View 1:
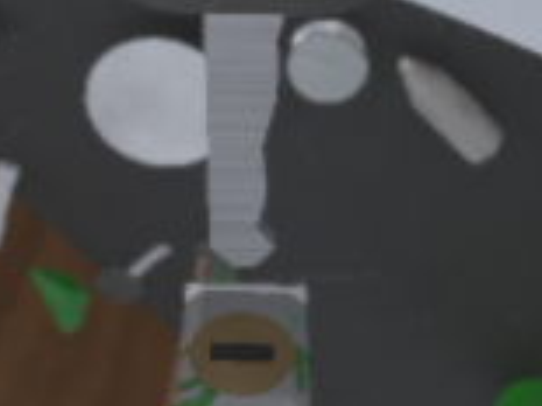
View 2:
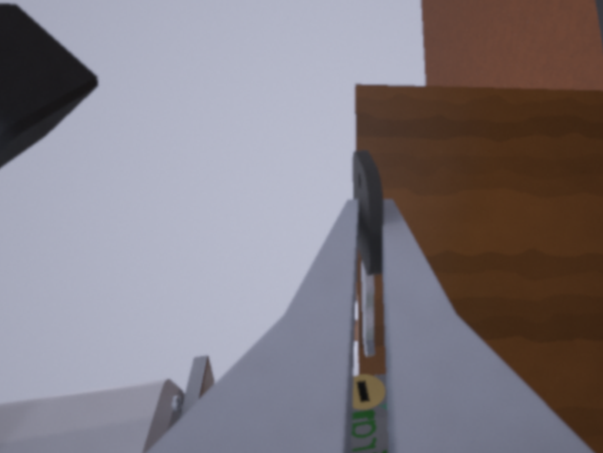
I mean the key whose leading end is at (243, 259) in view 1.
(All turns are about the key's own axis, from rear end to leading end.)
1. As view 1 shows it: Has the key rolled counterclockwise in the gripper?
Yes
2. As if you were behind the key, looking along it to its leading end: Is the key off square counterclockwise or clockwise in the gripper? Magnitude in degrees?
Counterclockwise, 10°
